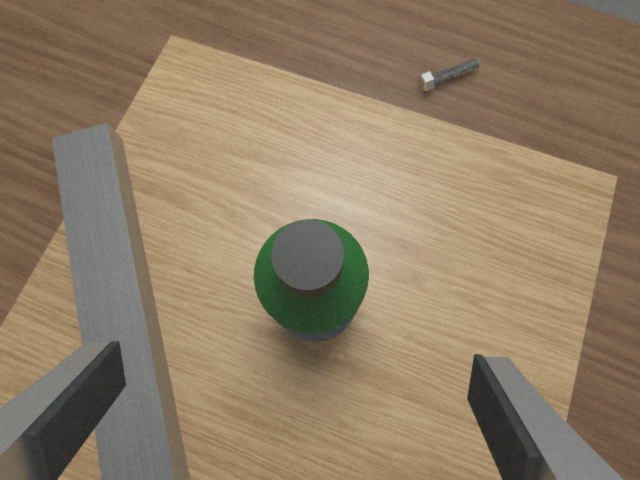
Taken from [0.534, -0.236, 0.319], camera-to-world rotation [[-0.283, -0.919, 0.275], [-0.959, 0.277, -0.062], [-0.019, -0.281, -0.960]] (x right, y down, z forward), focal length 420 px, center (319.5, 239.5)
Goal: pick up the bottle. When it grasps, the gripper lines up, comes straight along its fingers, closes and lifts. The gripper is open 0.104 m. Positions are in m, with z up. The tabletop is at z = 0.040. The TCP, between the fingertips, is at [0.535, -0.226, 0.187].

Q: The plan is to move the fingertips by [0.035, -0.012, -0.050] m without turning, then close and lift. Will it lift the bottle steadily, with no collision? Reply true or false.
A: true
